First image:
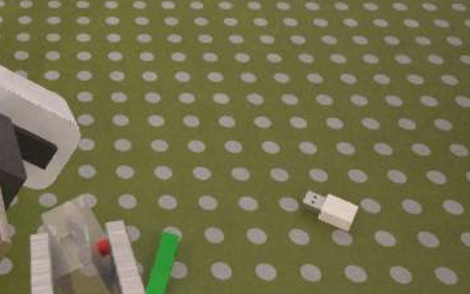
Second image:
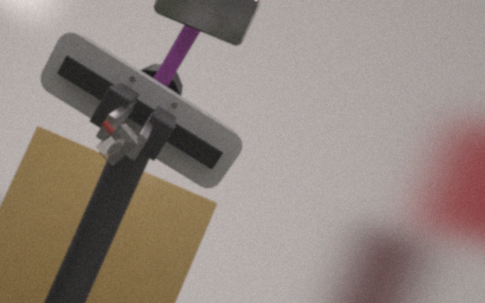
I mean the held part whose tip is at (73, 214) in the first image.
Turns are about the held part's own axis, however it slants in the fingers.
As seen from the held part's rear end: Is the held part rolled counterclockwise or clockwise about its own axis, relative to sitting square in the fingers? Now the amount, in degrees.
counterclockwise, 18°
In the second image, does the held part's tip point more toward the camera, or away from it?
toward
